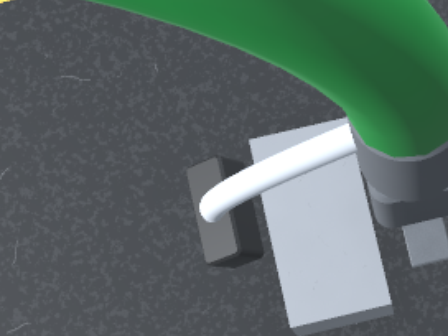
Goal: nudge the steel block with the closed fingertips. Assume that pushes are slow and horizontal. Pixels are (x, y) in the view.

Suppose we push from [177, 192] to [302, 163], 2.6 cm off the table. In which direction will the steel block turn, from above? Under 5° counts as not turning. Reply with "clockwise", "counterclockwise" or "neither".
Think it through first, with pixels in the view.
In the view, it goes mostly right.
The center of mass is at [322, 228].
The push's line passes above the center of mass.
Pushing right, above the center of mass, turns it clockwise.
Answer: clockwise
